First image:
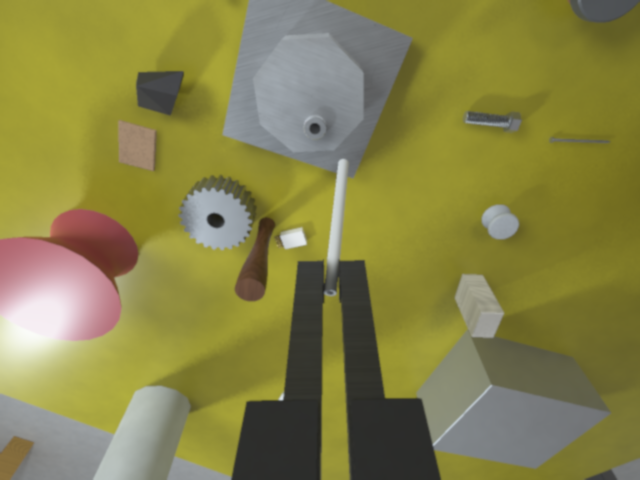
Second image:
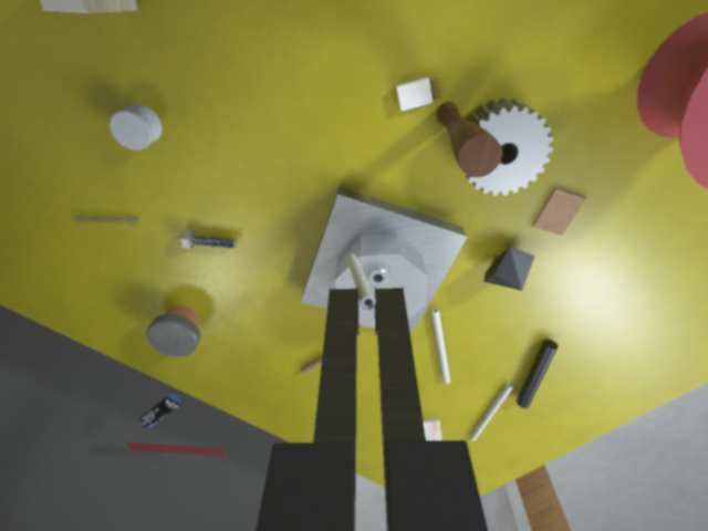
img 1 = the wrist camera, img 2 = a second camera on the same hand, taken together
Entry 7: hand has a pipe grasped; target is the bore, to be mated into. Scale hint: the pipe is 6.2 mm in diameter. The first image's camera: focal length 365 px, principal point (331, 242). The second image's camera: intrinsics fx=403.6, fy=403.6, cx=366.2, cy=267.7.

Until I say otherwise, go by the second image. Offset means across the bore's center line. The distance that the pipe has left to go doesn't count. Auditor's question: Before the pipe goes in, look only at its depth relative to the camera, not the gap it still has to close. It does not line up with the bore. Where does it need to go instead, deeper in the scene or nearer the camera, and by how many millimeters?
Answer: Deeper in the scene, 19.6 mm
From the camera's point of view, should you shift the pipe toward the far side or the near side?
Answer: The far side
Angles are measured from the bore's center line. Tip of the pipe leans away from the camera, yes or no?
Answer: Yes
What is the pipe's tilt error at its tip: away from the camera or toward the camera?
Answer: The tip is off by 20° away from the camera.
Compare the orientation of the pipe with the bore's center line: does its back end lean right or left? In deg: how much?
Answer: Right, 6°
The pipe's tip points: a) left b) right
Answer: a
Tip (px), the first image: (343, 163)
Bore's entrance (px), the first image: (314, 128)
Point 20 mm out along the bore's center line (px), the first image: (314, 139)
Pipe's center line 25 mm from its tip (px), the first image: (340, 192)
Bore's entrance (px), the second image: (378, 278)
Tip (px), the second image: (351, 258)
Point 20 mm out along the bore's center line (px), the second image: (379, 296)
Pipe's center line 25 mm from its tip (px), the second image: (354, 267)
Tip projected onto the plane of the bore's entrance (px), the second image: (351, 253)
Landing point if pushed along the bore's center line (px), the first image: (343, 159)
